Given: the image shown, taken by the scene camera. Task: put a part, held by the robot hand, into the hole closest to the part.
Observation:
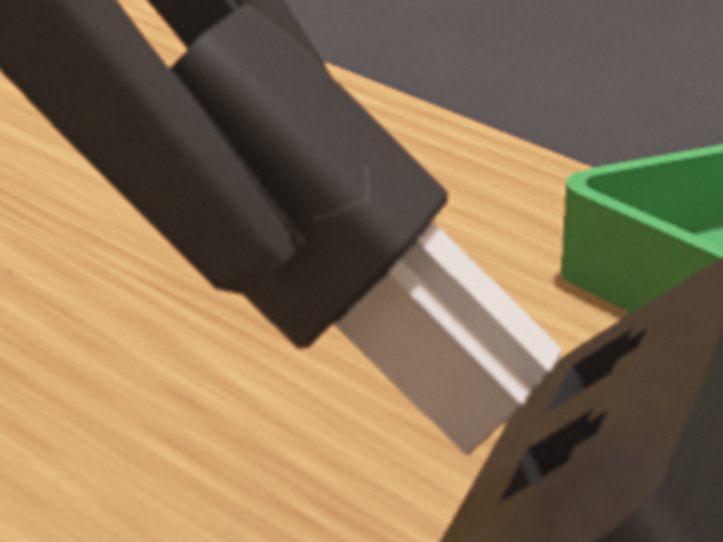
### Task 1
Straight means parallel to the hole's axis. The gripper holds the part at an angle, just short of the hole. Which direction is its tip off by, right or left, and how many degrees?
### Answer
Right, 10.1 degrees
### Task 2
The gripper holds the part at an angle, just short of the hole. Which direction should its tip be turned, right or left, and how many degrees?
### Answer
Left, 10.1 degrees
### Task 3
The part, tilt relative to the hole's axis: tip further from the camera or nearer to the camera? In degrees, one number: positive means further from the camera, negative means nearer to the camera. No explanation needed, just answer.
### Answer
-4.8
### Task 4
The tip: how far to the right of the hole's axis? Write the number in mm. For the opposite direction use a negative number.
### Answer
0
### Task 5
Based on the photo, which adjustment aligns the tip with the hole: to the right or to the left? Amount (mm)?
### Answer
0 mm
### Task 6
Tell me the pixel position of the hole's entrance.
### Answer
[546, 455]
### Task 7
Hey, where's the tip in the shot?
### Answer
[511, 405]
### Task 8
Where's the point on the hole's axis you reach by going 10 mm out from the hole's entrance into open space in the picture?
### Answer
[475, 354]
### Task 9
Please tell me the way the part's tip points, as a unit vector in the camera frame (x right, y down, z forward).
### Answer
[0.71, 0.70, 0.00]
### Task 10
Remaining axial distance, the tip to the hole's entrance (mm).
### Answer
5 mm
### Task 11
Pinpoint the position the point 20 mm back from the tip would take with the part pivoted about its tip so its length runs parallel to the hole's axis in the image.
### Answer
[369, 203]
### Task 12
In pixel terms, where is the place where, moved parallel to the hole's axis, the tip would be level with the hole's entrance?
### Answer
[546, 455]
